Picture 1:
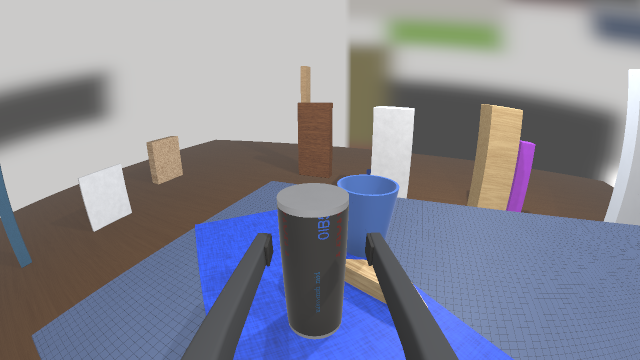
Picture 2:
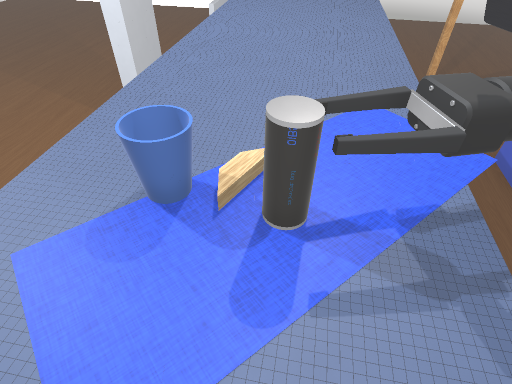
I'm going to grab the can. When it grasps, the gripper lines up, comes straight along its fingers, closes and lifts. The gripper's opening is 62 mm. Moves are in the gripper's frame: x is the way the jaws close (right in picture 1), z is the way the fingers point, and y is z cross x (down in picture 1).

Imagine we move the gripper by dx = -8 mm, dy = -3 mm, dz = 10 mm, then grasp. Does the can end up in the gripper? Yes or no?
No

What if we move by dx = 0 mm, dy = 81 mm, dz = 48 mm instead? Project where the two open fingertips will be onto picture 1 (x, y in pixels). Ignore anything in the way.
(287, 285) and (350, 285)

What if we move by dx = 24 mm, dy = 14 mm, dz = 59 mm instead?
(311, 220) and (379, 219)

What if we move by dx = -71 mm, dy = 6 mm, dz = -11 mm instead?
(174, 252) and (256, 259)

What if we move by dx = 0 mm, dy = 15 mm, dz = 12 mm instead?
(276, 251) and (361, 251)

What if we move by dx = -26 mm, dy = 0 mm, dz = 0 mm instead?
(235, 241) and (326, 243)

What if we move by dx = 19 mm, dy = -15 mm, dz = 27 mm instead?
(303, 206) and (386, 205)

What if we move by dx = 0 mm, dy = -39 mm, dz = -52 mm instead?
(245, 229) and (392, 229)
